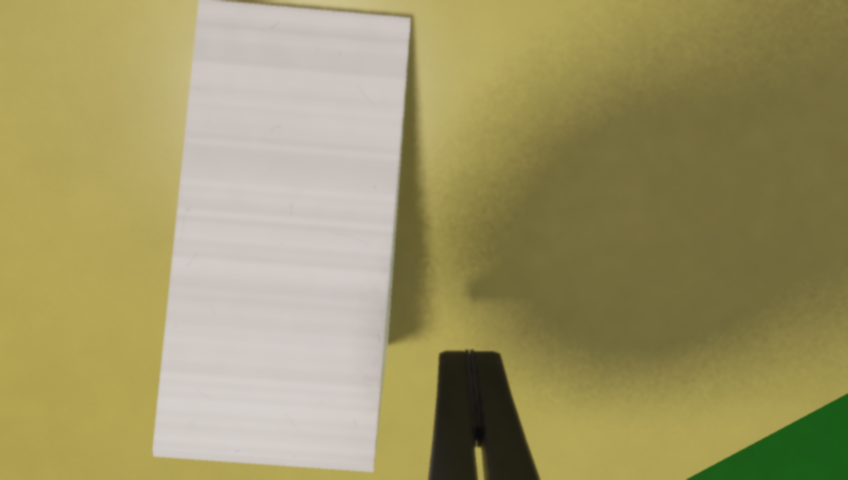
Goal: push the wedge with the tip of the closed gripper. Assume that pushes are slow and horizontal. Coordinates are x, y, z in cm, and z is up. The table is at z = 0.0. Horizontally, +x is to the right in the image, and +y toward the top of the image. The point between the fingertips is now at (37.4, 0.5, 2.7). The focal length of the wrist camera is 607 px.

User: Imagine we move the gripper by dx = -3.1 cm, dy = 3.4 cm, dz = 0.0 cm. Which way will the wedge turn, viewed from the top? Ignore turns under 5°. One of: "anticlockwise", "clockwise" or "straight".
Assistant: anticlockwise
